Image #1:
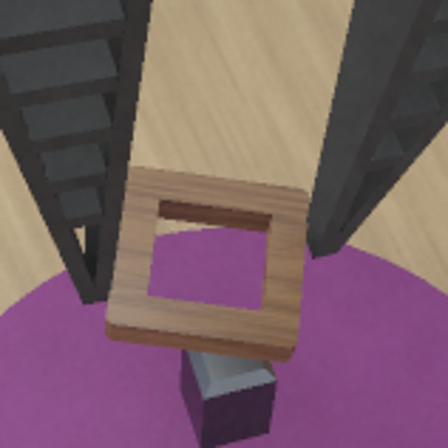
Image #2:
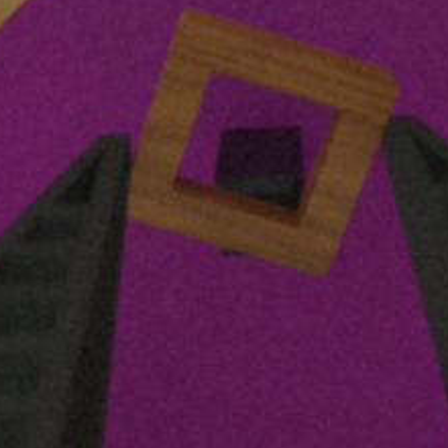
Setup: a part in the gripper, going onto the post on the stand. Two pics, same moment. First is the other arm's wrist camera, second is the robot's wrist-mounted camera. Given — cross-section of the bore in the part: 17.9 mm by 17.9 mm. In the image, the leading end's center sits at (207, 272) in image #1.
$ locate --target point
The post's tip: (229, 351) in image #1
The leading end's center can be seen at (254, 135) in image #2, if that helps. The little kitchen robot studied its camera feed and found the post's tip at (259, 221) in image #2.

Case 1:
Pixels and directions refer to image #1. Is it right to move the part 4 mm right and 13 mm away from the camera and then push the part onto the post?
No. That move goes the wrong way. Tilt the part's tail end 4° left, pivoting on its leading end. Roll it 22° counterclockwise, as seen from its tail end. Move the part 4 mm right and 13 mm toward the camera. Then guide it straight on.
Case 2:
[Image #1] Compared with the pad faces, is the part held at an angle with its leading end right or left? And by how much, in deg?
0°
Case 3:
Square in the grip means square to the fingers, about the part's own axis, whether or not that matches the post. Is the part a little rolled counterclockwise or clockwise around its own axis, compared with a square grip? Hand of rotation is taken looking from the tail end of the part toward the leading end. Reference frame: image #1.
clockwise
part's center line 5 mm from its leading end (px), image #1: (210, 255)
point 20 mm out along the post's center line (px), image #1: (235, 284)
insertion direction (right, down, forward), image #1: [-0.02, 0.43, 0.90]
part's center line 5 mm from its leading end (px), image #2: (255, 149)
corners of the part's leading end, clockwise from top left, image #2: (183, 4), (396, 69), (322, 258), (119, 197)
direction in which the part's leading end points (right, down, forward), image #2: [0.08, -0.29, 0.95]
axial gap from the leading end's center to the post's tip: 2 mm
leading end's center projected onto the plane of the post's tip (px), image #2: (255, 129)
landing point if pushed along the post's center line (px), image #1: (206, 279)
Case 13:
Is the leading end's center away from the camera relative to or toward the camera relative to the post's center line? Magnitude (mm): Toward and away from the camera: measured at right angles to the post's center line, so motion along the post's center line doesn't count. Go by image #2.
toward, 14 mm
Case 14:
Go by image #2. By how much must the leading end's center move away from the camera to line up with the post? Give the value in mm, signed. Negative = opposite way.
14
